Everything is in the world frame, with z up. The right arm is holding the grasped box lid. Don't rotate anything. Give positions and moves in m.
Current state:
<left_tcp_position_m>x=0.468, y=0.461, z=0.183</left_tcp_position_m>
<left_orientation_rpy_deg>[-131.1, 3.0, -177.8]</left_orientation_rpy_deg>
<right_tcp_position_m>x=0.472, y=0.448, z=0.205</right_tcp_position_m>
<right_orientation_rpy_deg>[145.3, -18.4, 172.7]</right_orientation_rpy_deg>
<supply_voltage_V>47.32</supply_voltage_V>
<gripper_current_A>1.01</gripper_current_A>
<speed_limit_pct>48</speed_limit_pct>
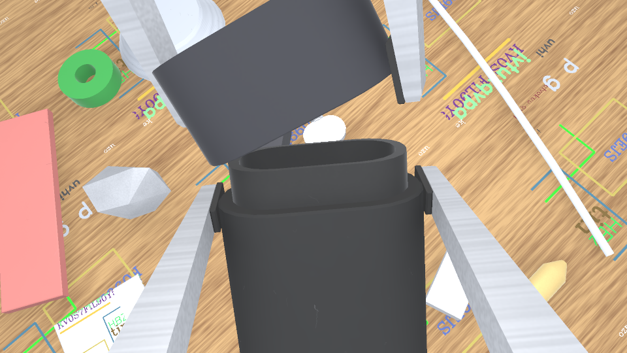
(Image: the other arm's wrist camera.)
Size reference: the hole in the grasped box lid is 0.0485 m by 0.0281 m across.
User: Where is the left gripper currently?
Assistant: x=0.468, y=0.461, z=0.183
